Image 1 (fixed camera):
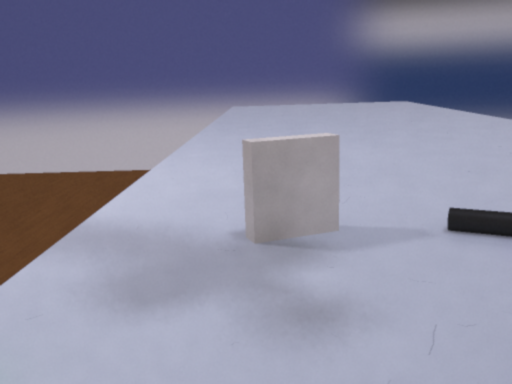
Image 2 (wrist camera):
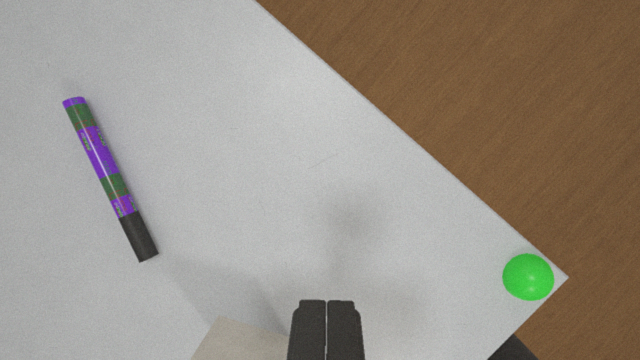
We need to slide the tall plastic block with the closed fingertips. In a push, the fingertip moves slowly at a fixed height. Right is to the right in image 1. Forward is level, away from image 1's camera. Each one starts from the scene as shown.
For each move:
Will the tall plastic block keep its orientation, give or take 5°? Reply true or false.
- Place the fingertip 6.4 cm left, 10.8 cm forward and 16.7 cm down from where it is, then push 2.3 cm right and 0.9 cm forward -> true
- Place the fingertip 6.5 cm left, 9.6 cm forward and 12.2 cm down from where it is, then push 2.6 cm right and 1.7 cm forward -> true
